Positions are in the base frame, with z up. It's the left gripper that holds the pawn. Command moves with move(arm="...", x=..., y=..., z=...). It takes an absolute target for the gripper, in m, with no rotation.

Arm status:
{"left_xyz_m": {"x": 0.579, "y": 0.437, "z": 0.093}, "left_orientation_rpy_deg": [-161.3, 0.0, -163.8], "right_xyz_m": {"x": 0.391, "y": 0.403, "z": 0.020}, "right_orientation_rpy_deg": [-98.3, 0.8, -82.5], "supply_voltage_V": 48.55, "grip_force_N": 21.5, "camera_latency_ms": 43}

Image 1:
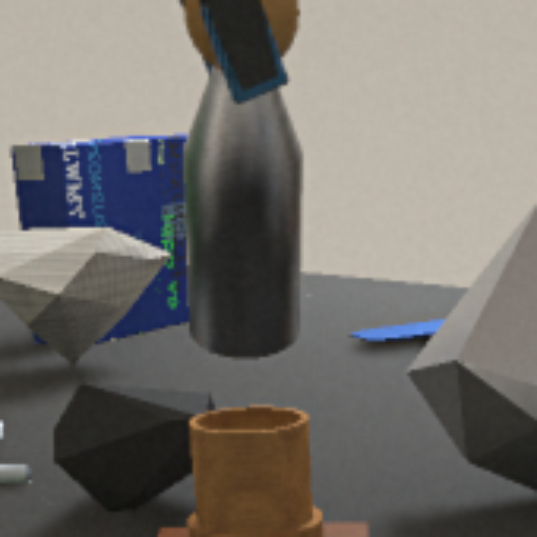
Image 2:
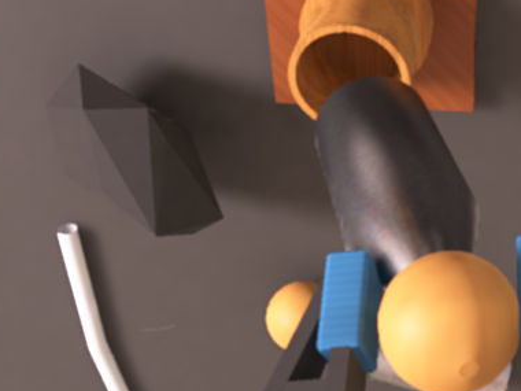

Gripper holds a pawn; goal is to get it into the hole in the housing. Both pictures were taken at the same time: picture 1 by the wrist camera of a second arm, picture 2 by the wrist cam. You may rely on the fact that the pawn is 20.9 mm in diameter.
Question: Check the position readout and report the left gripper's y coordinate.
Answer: 0.437 m
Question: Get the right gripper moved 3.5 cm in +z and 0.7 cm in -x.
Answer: move(arm="right", x=0.384, y=0.403, z=0.055)
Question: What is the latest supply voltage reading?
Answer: 48.55 V
